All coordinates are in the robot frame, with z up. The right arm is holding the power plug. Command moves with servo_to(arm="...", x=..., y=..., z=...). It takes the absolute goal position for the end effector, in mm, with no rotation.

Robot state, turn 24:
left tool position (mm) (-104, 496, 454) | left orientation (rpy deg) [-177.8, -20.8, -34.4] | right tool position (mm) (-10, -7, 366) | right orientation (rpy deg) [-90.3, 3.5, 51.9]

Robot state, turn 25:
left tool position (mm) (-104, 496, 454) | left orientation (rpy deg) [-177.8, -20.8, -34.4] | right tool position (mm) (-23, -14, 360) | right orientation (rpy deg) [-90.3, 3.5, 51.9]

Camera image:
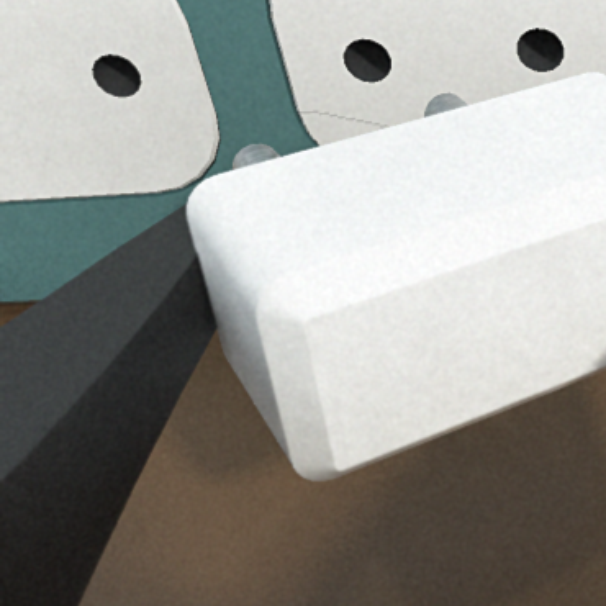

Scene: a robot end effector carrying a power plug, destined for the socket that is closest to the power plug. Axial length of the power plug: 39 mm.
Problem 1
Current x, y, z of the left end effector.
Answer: (-104, 496, 454)
